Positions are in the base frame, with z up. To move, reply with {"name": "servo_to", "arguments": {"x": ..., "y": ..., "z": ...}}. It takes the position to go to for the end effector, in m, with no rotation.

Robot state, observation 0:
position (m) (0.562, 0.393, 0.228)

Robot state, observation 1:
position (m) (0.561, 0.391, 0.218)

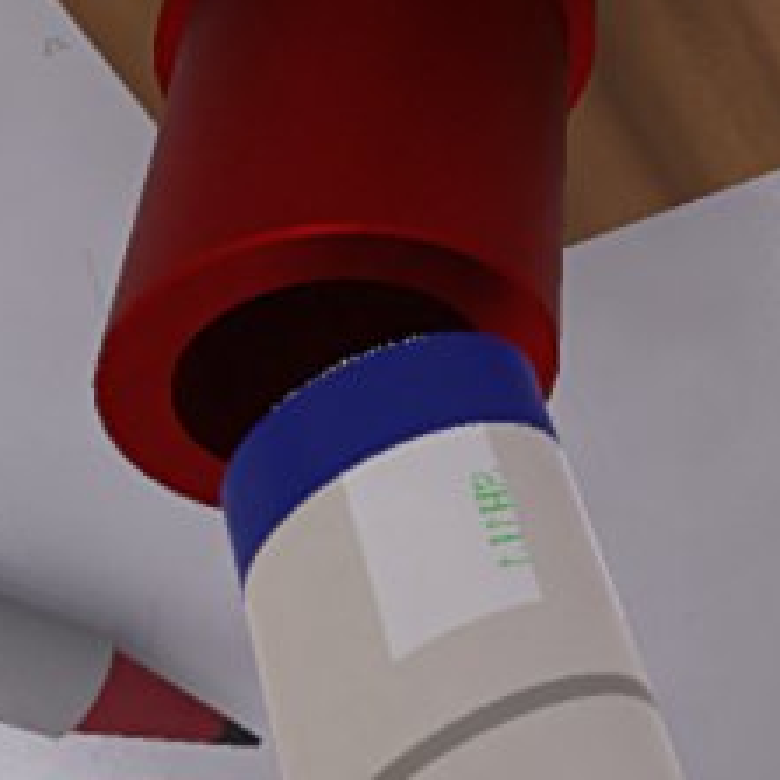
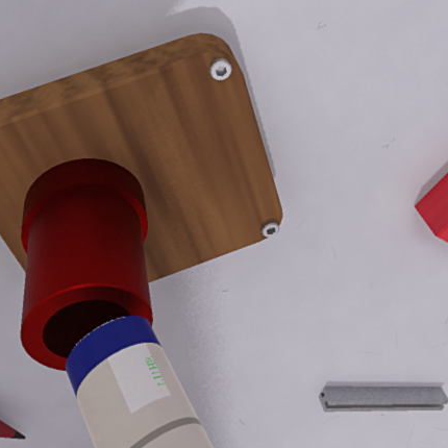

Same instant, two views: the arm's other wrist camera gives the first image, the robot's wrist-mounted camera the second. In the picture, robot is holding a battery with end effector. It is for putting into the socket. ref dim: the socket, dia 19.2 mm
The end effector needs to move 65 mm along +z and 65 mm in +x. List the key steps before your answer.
Now at (0.561, 0.391, 0.218)
Move by (0.065, 0.000, 0.065)
x: 0.561 + 0.065 = 0.626
y: 0.391 + 0.000 = 0.391
z: 0.218 + 0.065 = 0.283
Answer: {"name": "servo_to", "arguments": {"x": 0.626, "y": 0.391, "z": 0.283}}

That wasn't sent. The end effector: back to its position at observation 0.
{"name": "servo_to", "arguments": {"x": 0.562, "y": 0.393, "z": 0.228}}

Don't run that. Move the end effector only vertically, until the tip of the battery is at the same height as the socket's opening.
{"name": "servo_to", "arguments": {"x": 0.561, "y": 0.391, "z": 0.211}}
